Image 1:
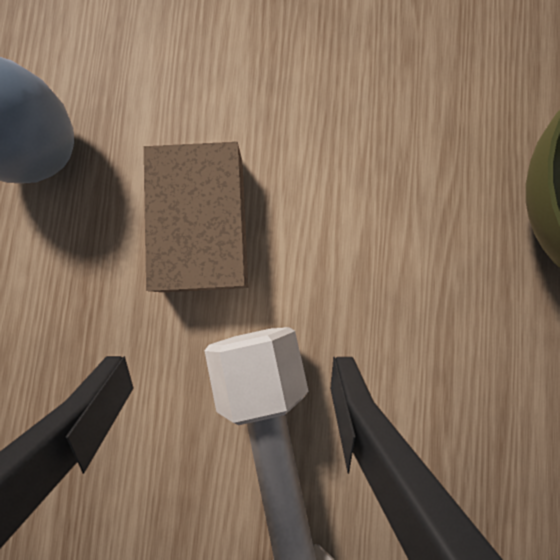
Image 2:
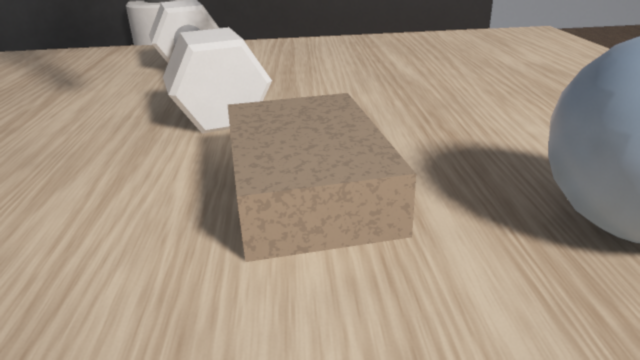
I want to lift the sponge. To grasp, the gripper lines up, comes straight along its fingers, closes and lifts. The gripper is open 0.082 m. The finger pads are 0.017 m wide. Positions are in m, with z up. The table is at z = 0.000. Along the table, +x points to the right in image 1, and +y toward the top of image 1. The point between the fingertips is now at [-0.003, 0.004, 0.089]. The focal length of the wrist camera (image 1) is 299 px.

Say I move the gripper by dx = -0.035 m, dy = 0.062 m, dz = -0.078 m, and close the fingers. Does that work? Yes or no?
Yes

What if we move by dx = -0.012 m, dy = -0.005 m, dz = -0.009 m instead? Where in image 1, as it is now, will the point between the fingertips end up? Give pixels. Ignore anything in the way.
[206, 379]

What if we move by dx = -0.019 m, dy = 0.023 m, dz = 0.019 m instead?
[169, 316]

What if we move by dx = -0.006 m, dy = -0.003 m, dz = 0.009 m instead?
[210, 386]

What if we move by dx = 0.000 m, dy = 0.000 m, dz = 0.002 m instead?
[230, 373]

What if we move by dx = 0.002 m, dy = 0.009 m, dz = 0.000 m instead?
[236, 349]

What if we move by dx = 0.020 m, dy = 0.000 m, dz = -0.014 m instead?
[280, 364]
